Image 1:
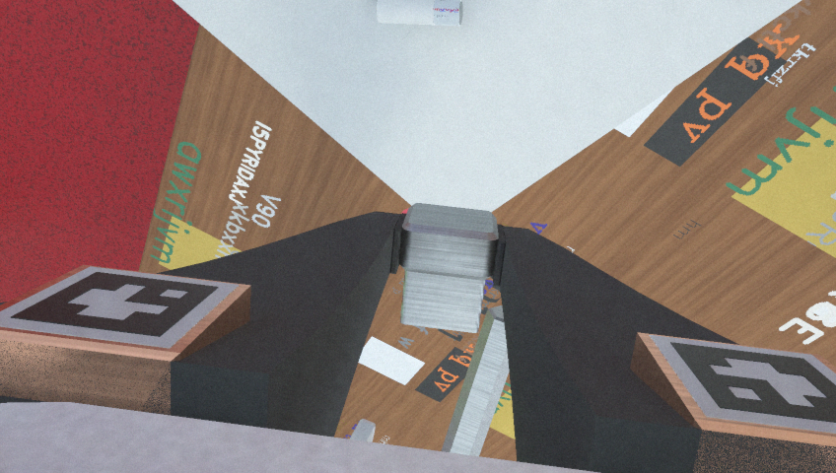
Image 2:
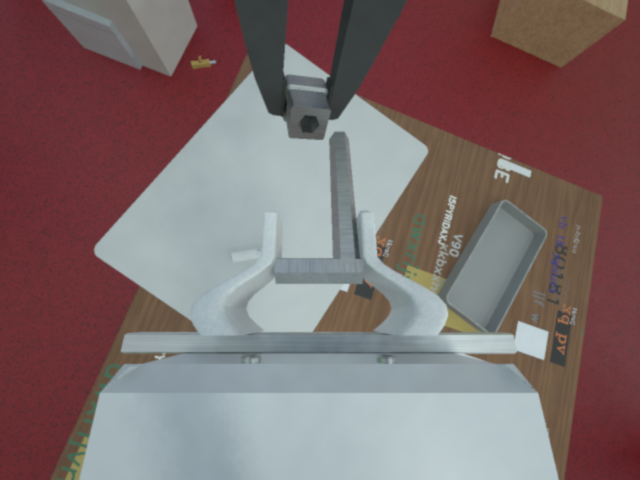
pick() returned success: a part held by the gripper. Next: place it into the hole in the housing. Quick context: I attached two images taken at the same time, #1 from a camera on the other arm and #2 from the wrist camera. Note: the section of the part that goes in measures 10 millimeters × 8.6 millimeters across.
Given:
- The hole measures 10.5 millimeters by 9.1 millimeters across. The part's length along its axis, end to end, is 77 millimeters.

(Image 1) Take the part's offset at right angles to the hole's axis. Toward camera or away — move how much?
7 mm toward the camera.
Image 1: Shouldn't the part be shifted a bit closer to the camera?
Yes
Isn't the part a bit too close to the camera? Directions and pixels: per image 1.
No
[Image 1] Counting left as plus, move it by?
16 mm
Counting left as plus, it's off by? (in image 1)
-16 mm
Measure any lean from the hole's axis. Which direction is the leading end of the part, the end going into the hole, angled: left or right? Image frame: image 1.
right
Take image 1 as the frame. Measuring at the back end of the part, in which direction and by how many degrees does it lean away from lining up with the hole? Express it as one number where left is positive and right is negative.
+9°
